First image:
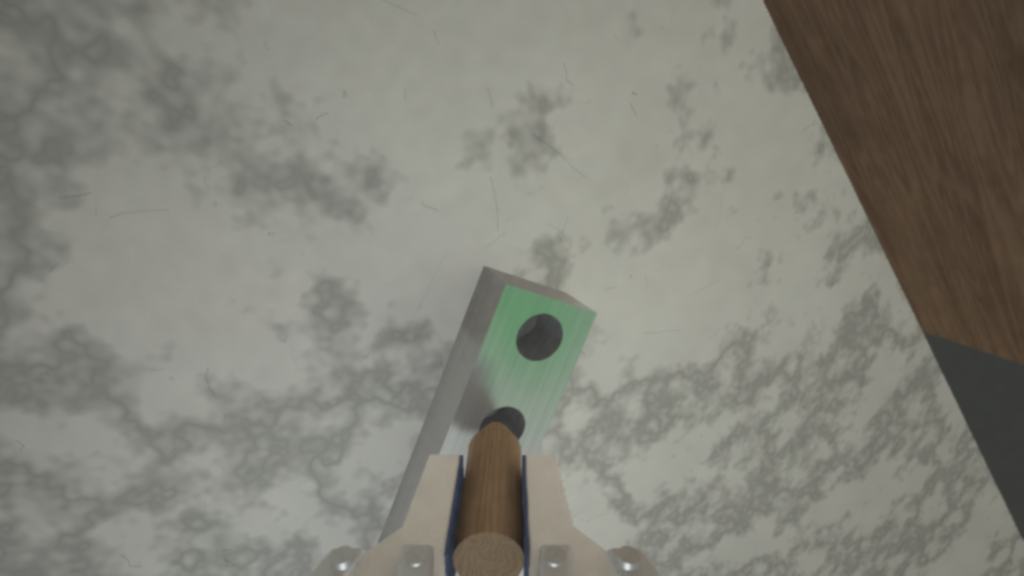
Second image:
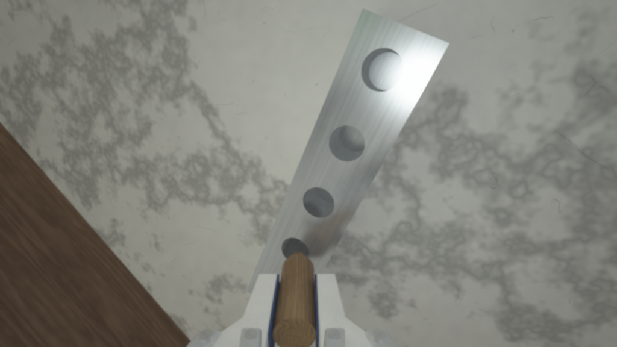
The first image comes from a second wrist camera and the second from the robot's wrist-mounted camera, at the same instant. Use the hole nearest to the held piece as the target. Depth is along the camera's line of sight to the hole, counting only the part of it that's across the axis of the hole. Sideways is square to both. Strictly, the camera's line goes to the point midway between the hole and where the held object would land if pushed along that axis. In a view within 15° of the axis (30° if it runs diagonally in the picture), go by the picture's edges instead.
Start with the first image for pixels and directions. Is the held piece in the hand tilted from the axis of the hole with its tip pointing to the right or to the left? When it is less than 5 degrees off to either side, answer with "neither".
Right
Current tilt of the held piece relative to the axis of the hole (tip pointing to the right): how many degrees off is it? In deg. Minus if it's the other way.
18
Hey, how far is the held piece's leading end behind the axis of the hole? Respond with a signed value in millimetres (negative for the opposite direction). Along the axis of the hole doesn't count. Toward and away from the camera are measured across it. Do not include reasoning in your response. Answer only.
-3
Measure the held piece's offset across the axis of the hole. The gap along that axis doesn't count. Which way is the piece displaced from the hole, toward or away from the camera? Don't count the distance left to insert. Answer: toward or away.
toward
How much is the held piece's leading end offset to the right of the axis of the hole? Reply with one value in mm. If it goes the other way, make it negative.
-2
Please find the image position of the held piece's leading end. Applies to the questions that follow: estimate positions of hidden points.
(495, 431)
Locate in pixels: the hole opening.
(502, 428)
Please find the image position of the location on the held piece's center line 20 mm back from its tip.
(493, 472)
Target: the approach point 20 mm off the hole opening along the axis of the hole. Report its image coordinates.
(524, 465)
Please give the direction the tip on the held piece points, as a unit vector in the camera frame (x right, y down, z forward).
[0.00, -0.31, 0.95]
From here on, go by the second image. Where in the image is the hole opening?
(295, 251)
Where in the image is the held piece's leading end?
(298, 257)
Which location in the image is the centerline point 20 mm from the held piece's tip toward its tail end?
(297, 282)
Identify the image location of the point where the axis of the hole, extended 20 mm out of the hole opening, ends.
(279, 272)
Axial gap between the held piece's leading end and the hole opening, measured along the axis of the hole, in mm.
3 mm
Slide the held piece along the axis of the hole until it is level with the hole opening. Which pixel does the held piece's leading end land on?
(300, 254)
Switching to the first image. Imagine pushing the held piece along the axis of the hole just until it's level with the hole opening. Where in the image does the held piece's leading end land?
(493, 426)
